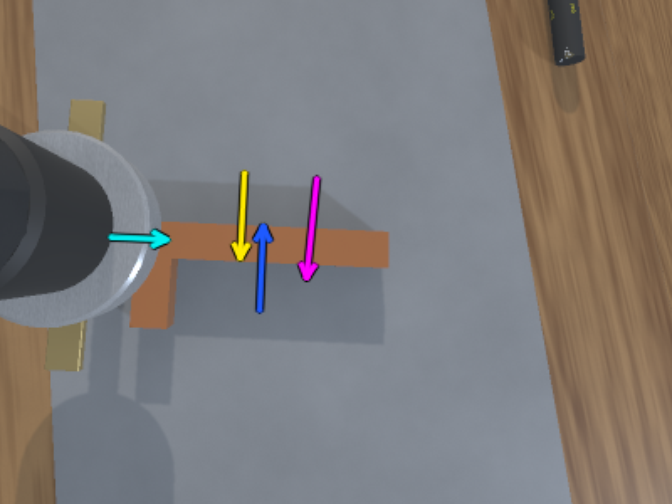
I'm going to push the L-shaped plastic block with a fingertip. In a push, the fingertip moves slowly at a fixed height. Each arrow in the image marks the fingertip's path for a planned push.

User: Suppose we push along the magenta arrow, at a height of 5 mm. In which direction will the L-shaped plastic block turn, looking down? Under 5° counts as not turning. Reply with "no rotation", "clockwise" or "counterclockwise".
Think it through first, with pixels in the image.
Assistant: The push goes from [316, 178] to [306, 278].
In the image, it goes mostly down.
The center of mass is at [239, 254].
The push's line passes right of the center of mass.
Pushing down, right of the center of mass, turns it clockwise.
Answer: clockwise
